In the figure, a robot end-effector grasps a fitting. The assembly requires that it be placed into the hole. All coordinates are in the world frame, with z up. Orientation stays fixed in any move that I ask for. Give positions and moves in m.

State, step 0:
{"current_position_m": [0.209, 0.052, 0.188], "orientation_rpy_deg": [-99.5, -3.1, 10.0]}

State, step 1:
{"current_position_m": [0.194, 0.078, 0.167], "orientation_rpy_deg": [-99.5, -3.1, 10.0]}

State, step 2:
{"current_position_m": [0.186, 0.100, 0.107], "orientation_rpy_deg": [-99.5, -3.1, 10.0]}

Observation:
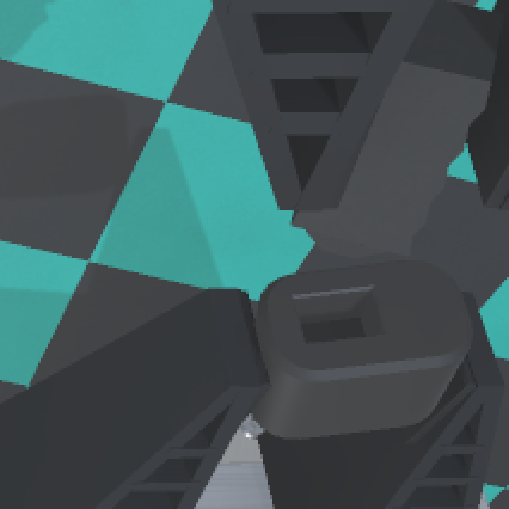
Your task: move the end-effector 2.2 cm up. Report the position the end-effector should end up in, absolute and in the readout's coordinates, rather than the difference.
[0.186, 0.100, 0.129]
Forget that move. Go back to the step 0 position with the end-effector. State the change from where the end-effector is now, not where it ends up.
[0.023, -0.048, 0.081]
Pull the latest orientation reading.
[-99.5, -3.1, 10.0]
